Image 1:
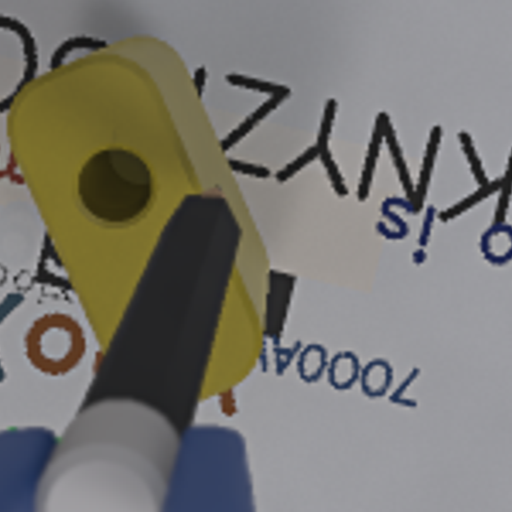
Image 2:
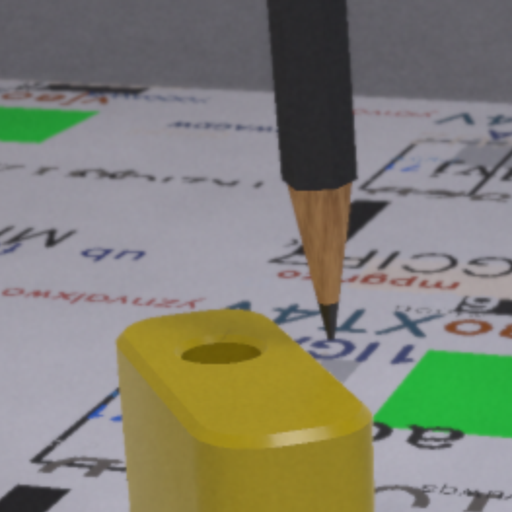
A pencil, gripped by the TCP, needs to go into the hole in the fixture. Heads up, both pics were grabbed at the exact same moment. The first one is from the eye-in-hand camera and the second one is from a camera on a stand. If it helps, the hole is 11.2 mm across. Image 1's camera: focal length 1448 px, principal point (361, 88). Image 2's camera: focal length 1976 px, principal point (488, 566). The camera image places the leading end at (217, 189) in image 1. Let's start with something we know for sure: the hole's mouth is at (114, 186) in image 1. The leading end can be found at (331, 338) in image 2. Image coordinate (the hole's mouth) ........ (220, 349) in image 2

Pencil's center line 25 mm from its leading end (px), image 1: (201, 232)
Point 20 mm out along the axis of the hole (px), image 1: (96, 208)
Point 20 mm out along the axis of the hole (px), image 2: (212, 208)
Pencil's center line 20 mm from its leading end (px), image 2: (321, 200)
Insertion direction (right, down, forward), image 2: [0.00, 0.91, 0.42]
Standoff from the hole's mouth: 1.5 mm
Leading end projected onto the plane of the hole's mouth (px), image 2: (331, 349)
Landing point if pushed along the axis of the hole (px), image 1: (218, 187)
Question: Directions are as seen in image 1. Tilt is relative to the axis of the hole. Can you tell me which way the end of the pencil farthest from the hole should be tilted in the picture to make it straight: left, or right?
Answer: Right
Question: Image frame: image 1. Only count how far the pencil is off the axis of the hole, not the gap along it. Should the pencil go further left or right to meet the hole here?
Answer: left
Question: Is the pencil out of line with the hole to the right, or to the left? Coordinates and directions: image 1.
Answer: right
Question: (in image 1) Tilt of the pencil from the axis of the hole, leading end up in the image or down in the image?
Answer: Up
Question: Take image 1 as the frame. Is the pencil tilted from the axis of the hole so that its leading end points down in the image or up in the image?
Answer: Up
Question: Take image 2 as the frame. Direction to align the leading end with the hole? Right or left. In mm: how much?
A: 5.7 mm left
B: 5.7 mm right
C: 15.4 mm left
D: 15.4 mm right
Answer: C
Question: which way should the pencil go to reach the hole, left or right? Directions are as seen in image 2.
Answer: left
